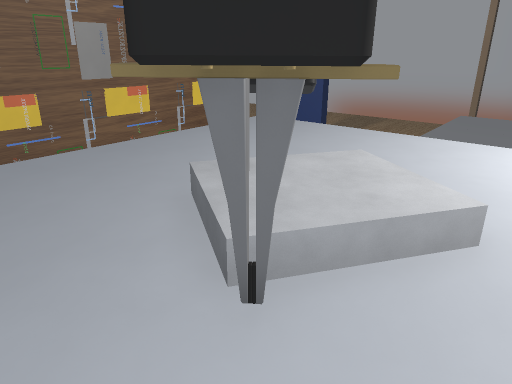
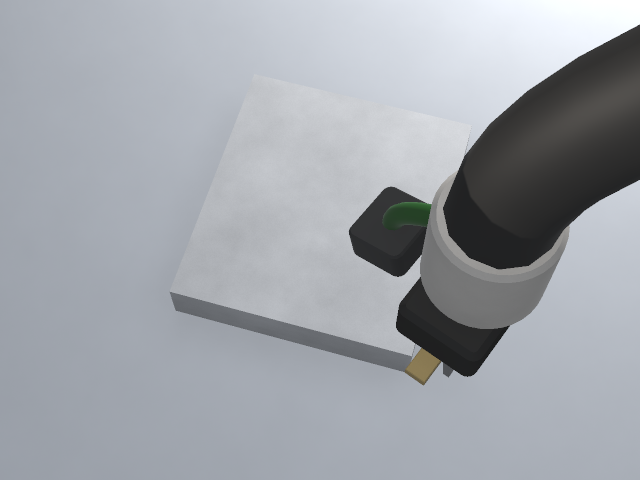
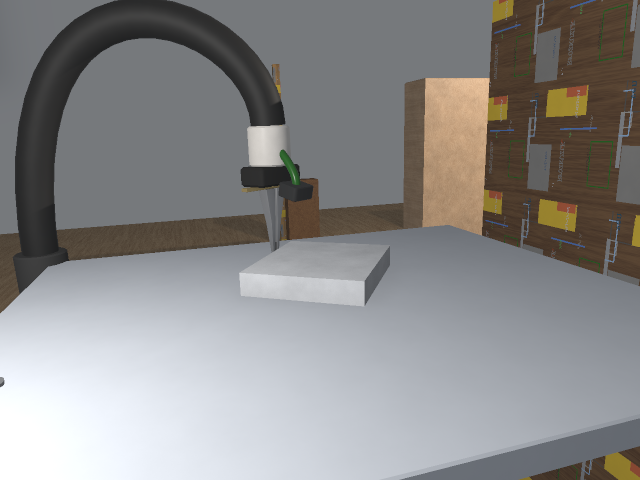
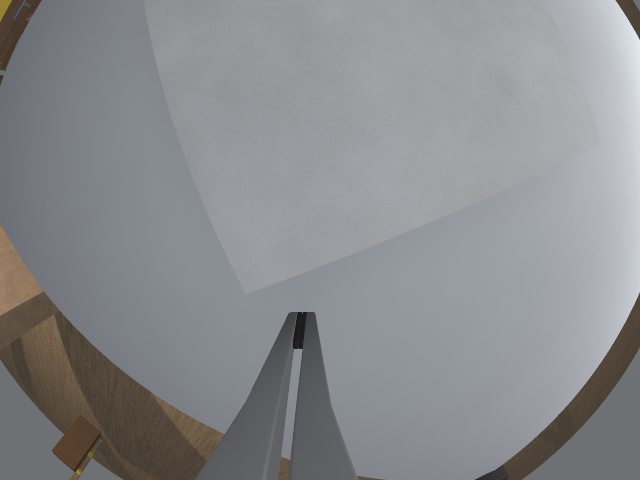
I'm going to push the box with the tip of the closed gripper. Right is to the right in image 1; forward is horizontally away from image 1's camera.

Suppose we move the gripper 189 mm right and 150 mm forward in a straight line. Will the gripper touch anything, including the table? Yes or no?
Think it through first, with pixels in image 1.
Path of the gripper's tip: (252, 302) to (453, 205)
Height above the table: 7 mm to 7 mm
After 60 mm, a finger hits the box at (311, 227).
Answer: Yes
